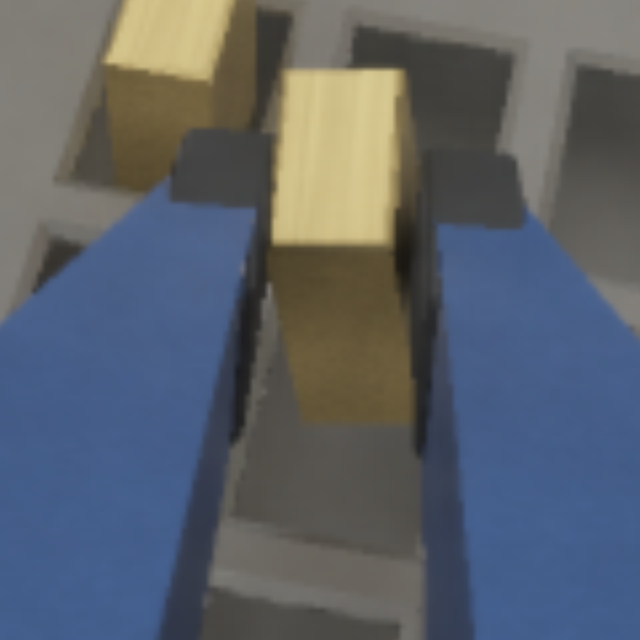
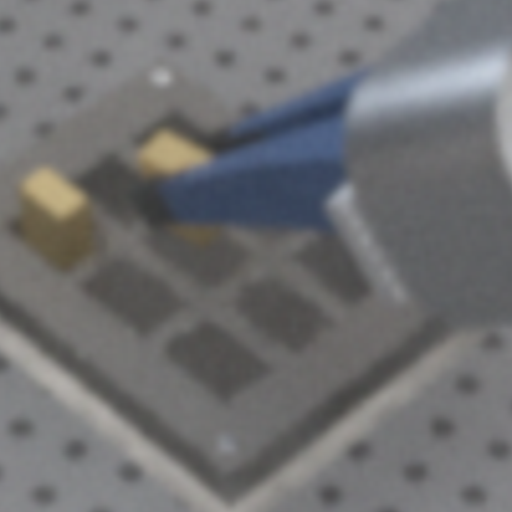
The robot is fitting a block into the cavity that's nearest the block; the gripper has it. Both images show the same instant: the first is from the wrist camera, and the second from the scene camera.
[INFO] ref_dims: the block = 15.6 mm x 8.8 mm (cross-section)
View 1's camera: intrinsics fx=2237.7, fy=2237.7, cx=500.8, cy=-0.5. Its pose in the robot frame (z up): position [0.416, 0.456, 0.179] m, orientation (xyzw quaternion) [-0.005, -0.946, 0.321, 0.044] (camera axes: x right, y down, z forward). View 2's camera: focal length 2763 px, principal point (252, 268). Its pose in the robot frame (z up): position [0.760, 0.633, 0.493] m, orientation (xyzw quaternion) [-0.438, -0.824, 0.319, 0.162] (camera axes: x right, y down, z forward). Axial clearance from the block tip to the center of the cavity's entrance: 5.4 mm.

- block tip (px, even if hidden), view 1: (367, 338)
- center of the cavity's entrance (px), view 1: (351, 407)
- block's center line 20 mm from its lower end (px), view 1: (342, 194)
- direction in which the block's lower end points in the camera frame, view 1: [0.04, 0.63, 0.78]
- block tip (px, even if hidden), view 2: (190, 223)
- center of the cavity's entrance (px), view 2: (199, 247)
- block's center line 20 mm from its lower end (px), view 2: (179, 168)
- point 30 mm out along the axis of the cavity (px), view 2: (195, 157)
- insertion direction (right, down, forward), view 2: [0.01, 0.67, 0.74]
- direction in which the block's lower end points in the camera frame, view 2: [0.10, 0.60, 0.79]
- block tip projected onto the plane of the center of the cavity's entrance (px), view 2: (191, 238)
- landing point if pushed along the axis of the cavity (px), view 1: (365, 371)

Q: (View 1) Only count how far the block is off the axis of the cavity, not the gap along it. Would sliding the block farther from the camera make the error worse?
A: Yes

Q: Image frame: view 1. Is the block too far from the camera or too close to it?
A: Too far from the camera, by 3 mm.

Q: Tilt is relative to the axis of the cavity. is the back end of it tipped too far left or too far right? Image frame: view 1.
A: left

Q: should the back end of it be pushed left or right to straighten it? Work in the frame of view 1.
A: right

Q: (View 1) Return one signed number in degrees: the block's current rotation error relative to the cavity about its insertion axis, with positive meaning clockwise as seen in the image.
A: -7.6

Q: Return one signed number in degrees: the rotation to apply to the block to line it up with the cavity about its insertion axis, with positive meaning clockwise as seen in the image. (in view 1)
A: 7.6

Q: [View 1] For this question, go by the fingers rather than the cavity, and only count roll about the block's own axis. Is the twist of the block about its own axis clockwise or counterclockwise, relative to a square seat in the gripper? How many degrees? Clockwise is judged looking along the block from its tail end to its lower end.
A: clockwise, 0.1 degrees

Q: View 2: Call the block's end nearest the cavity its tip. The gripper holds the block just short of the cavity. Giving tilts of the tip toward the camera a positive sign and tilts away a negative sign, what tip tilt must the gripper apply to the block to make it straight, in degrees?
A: +4.6°

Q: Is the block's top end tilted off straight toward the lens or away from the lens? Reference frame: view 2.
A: Toward the lens, 4.6 degrees.
